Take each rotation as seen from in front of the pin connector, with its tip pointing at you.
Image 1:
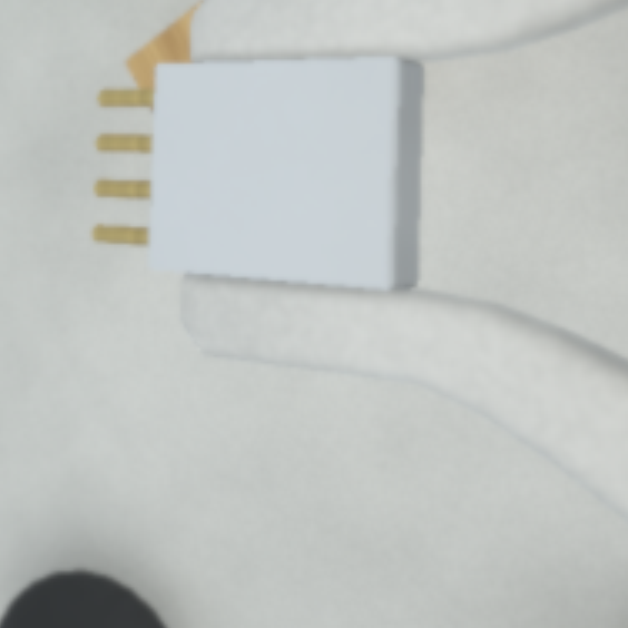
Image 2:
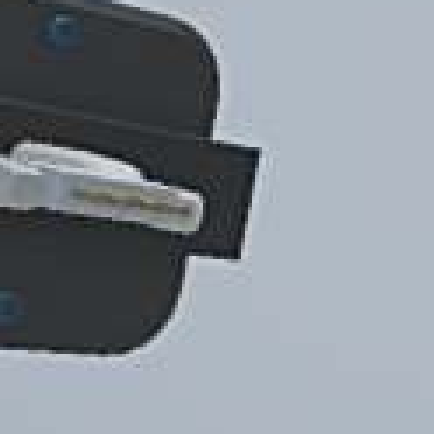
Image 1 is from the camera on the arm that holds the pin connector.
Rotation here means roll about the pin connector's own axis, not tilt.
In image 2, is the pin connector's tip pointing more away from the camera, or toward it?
Toward
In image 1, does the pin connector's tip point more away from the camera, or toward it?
Away
